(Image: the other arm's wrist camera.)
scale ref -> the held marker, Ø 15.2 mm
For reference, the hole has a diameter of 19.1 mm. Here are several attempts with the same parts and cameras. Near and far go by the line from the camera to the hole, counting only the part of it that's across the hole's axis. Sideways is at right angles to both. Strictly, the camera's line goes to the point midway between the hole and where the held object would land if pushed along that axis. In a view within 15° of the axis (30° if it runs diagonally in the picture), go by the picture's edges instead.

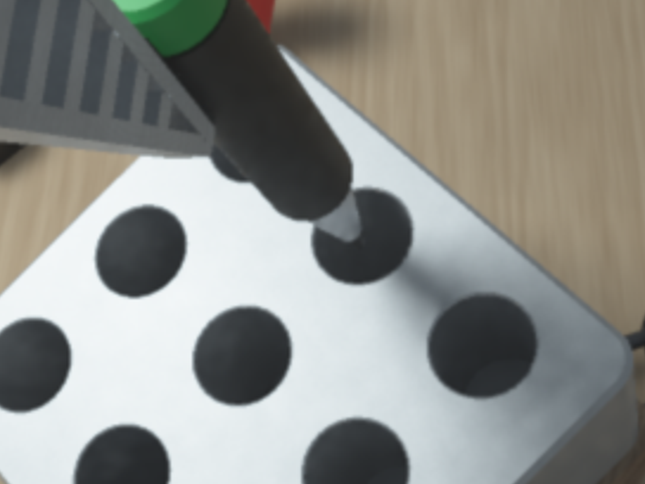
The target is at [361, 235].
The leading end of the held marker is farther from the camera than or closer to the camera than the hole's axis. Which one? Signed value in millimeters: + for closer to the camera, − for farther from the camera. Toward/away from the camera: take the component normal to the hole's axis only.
1
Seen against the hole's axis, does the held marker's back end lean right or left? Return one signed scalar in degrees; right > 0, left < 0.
-2.5
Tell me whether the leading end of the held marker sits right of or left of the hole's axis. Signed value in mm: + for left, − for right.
1
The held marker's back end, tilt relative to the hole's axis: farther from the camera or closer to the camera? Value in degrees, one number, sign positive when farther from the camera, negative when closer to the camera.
-1.1
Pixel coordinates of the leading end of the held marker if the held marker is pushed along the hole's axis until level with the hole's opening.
[360, 244]

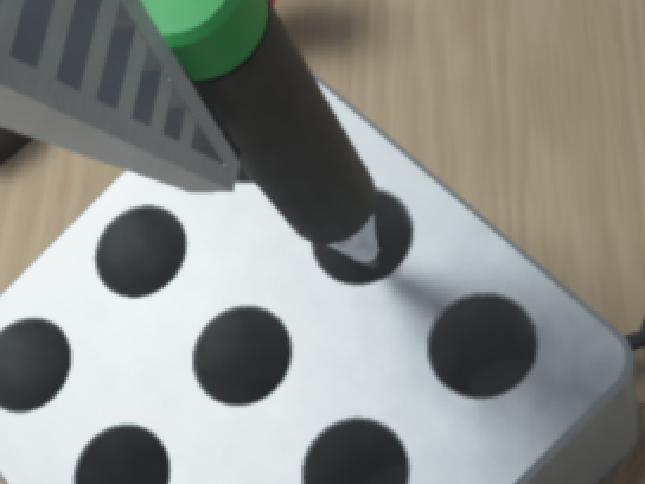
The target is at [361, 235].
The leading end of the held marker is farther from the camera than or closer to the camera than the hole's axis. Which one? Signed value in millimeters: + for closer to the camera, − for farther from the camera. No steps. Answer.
8
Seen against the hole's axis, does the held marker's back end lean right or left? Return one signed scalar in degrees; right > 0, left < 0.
-1.1
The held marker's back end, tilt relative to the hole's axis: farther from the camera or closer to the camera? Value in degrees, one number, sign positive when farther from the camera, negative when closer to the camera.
-1.7
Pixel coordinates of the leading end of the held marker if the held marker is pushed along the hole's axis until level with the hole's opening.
[377, 268]

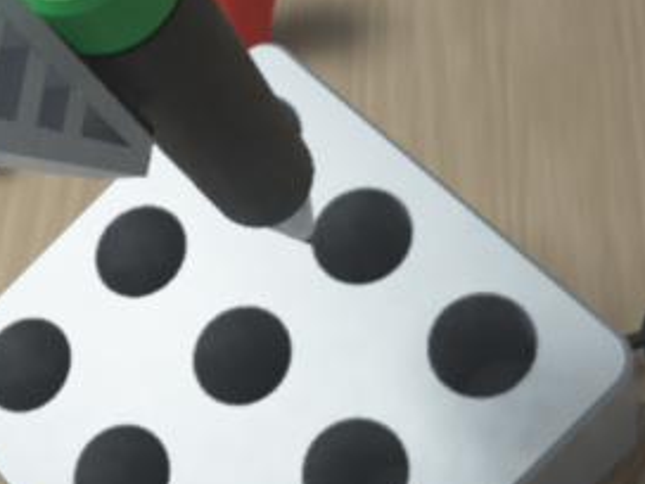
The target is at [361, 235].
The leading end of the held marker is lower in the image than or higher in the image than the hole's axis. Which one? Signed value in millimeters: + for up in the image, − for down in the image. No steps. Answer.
-12
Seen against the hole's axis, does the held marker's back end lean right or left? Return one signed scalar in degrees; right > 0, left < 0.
2.9
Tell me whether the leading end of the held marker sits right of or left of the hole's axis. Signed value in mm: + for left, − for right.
2
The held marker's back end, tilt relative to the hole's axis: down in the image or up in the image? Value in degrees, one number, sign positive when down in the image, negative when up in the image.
6.1
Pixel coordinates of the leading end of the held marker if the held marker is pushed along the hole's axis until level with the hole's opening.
[353, 298]

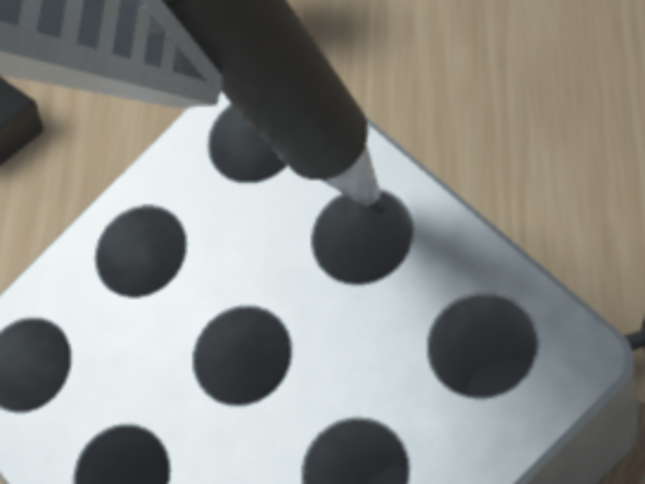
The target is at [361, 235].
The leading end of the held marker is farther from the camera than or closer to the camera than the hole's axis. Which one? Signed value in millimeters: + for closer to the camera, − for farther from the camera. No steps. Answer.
-2
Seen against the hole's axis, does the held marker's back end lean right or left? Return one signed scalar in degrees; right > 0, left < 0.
-4.4
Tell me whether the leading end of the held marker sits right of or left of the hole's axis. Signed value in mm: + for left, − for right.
-6
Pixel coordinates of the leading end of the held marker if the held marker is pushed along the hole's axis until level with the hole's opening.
[381, 210]

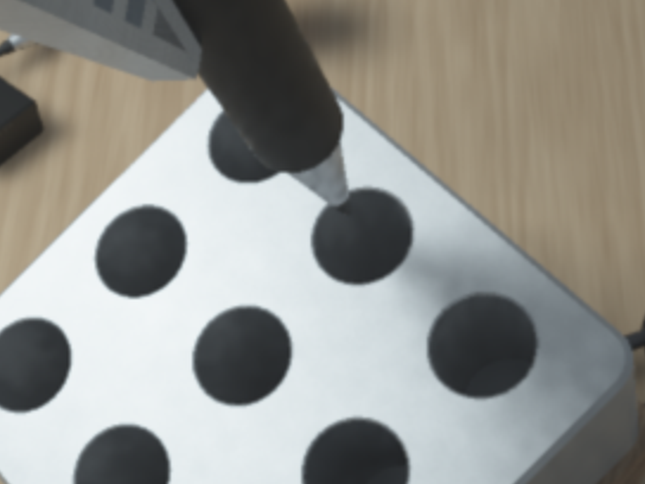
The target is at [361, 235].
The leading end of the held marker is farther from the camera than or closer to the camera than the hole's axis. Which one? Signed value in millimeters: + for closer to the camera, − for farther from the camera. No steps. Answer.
0
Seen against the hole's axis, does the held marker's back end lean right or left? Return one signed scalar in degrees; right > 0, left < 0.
0.0
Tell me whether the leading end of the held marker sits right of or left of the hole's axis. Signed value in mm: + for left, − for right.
0
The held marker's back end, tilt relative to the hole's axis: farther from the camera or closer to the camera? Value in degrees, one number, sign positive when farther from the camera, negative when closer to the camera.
0.0
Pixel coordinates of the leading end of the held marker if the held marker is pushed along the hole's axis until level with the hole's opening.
[361, 235]

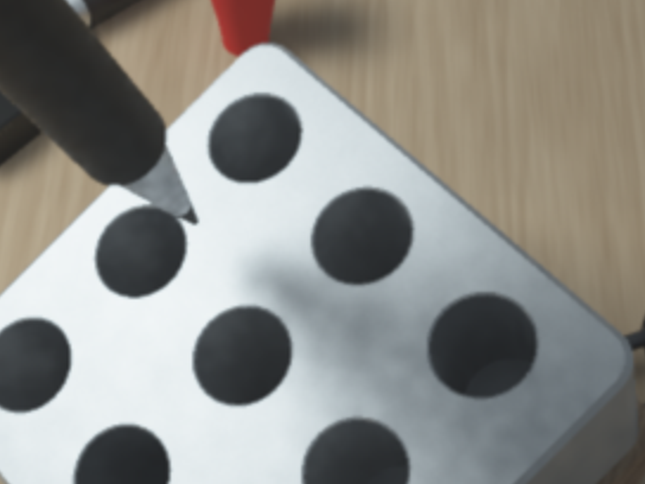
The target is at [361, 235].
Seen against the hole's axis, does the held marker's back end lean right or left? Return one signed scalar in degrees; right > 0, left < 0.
0.0
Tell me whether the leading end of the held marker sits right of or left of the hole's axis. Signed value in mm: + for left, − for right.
29
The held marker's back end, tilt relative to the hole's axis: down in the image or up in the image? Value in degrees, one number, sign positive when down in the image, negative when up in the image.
0.0
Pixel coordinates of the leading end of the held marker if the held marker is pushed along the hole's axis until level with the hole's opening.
[216, 245]

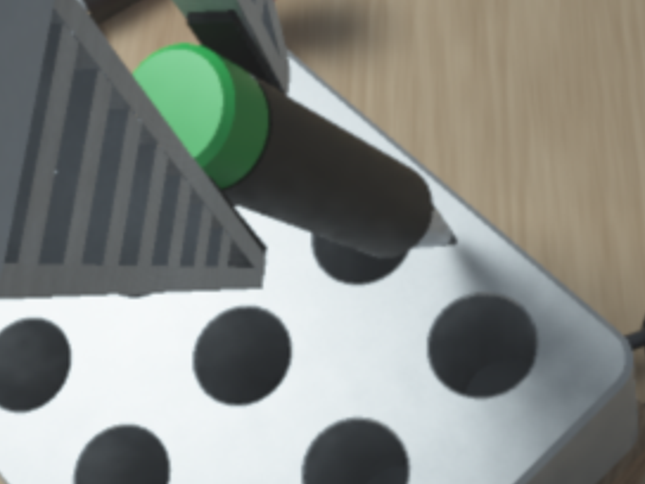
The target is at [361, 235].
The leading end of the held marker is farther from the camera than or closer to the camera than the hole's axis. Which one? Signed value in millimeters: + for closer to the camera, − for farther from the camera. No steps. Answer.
10
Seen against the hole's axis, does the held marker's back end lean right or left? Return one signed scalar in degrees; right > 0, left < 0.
-14.1
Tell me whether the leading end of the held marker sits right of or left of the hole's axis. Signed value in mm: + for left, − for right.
-15
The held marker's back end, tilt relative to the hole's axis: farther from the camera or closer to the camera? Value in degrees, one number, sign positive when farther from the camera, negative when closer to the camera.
-6.9
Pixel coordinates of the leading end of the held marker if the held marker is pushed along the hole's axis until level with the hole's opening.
[454, 241]

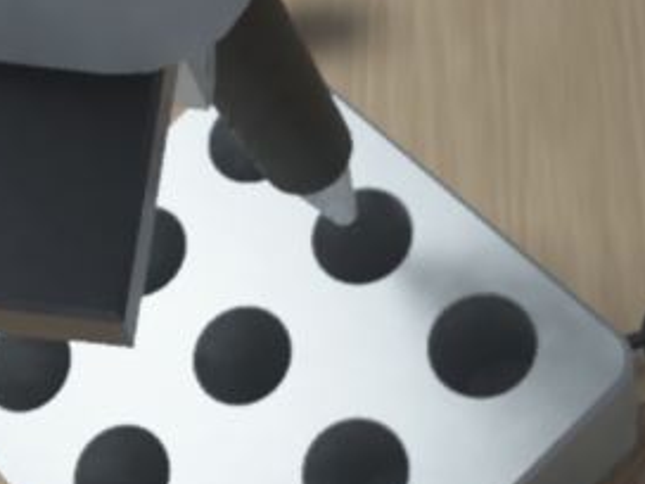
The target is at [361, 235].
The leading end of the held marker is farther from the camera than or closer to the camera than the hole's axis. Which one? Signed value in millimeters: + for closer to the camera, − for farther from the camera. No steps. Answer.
3
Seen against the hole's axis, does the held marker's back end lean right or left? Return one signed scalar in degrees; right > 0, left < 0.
0.0
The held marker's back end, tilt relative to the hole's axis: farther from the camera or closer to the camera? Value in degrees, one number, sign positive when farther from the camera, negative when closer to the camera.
0.0
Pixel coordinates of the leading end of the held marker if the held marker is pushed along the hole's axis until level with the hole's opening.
[366, 249]
